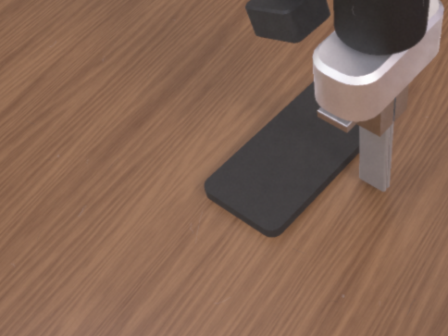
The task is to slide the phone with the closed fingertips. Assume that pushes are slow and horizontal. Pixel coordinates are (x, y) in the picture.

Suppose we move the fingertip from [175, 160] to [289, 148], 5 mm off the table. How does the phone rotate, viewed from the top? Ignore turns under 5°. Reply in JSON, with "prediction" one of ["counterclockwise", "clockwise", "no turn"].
{"prediction": "counterclockwise"}
